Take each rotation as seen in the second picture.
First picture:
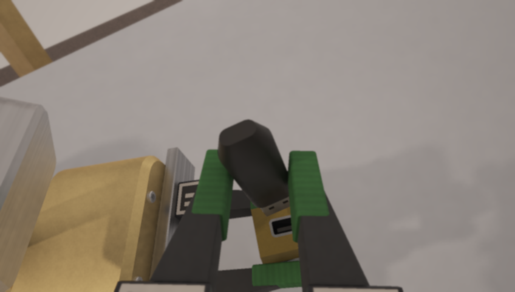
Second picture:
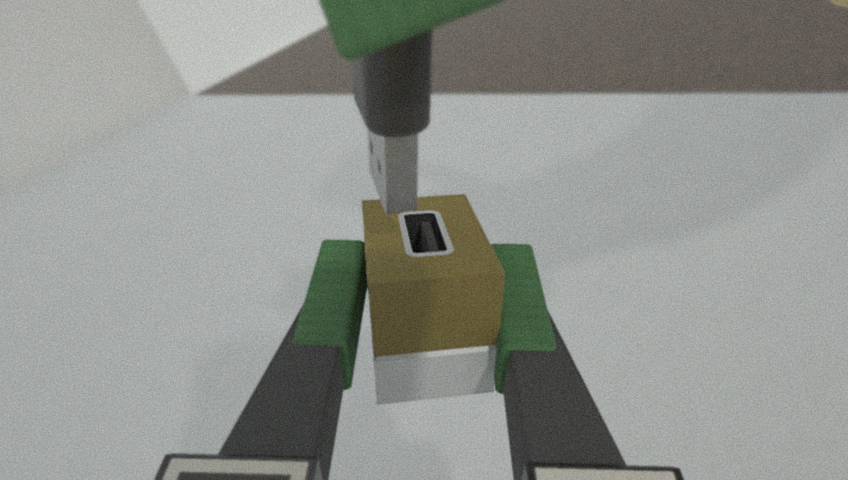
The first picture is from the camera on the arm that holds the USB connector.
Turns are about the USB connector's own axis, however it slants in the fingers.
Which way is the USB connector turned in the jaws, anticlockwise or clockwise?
anticlockwise
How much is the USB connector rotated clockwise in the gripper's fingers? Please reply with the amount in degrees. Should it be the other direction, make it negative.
-20
